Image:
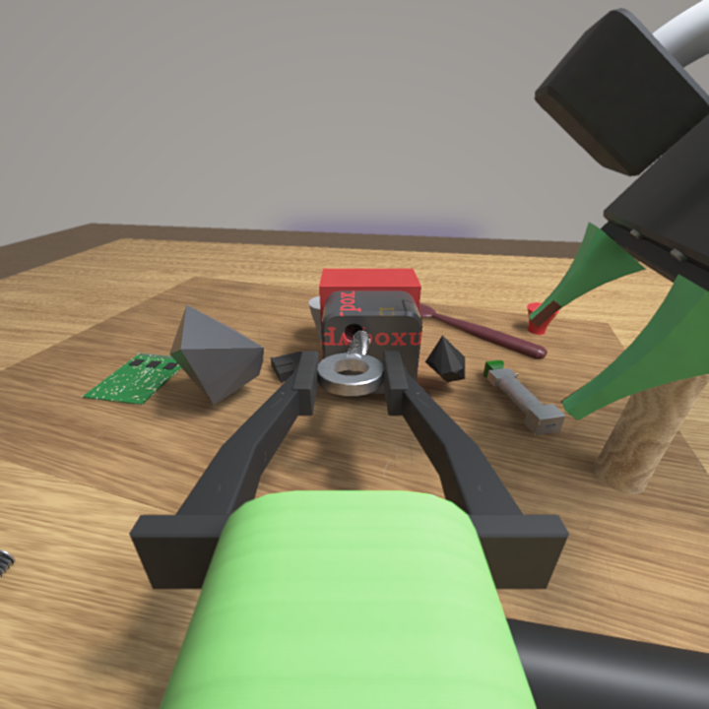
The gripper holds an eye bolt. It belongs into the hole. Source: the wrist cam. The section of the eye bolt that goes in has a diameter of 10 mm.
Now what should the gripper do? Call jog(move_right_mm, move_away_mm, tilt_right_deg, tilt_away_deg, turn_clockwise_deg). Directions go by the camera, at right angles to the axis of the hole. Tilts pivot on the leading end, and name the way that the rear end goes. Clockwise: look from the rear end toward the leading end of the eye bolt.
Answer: jog(-4.3, -3.0, 9, 5, 0)

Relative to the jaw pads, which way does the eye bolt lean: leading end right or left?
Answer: Right
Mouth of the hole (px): (354, 333)
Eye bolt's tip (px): (361, 338)
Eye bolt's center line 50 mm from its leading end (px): (347, 382)
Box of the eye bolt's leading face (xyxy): [353, 330, 370, 346]
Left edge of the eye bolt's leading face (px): (353, 338)
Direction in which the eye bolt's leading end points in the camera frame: [0.15, -0.44, 0.89]
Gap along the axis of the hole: 1.1 mm
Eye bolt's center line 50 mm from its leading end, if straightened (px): (364, 392)
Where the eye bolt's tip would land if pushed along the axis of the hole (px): (361, 337)
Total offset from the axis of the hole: 5.2 mm
